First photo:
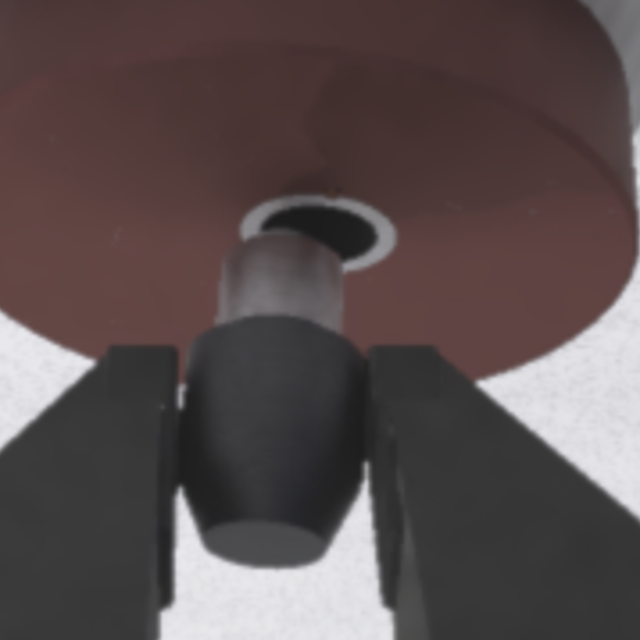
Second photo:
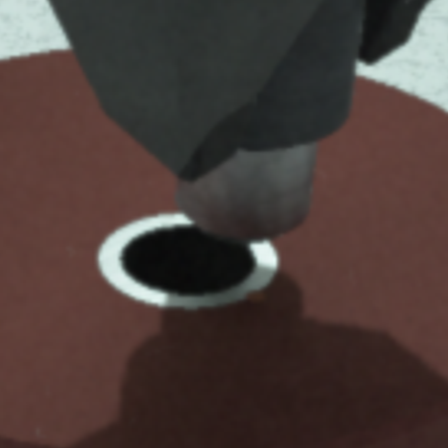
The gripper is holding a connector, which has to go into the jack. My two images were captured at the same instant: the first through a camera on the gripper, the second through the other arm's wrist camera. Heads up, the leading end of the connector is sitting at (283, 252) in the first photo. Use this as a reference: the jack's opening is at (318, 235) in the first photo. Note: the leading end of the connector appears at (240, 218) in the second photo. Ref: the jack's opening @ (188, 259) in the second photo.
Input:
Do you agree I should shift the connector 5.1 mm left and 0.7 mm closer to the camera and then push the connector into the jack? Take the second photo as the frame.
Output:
No. Tilt the connector's back end 3° left and 3° farther from the camera, pivoting on its tip. Then make that move, and push it straight in.
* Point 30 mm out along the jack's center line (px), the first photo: (304, 483)
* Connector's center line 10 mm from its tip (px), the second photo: (249, 132)
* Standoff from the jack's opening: 4.7 mm
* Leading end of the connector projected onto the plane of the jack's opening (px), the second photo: (239, 258)
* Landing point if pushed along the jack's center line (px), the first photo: (286, 217)
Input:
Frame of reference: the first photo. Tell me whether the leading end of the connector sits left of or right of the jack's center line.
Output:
Left
